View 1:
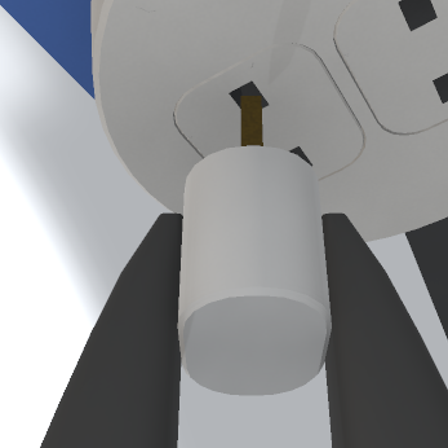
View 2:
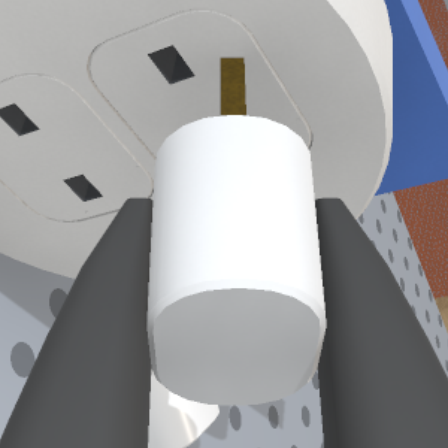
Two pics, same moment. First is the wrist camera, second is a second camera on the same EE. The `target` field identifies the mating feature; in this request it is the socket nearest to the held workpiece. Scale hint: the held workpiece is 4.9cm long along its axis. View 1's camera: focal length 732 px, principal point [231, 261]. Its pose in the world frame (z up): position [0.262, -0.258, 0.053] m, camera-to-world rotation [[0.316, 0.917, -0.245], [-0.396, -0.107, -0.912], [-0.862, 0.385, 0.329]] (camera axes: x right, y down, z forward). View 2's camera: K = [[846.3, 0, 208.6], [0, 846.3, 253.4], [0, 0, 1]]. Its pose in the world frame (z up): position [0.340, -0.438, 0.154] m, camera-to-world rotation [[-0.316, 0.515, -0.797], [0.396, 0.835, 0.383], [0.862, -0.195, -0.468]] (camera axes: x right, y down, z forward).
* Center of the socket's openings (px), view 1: [273, 131]
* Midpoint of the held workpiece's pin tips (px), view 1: [249, 145]
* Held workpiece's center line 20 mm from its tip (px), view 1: [251, 219]
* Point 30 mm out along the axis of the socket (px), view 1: [299, 241]
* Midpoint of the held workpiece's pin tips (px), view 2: [230, 116]
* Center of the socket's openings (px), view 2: [202, 107]
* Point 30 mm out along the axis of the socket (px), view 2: [177, 236]
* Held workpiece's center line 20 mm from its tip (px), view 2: [232, 201]
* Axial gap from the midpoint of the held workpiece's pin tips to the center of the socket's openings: 3 mm
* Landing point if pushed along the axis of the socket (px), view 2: [232, 106]
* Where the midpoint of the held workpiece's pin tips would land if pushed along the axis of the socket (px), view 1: [247, 137]

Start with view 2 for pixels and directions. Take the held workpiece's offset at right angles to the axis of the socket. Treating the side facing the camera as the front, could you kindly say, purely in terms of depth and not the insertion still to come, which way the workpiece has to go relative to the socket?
Toward the back

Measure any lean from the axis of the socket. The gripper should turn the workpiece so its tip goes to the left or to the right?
So the tip goes to the right.

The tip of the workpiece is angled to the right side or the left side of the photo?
It is angled to the left side.

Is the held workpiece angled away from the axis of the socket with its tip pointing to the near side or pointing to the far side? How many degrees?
Far side, 1 degree

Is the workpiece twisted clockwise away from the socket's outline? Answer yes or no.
Yes

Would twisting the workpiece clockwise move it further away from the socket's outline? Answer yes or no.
Yes

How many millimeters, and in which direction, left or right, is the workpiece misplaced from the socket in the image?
5 mm, right

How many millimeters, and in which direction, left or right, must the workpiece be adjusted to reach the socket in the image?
5 mm, left

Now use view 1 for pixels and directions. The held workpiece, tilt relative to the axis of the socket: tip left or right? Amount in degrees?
Right, 7 degrees
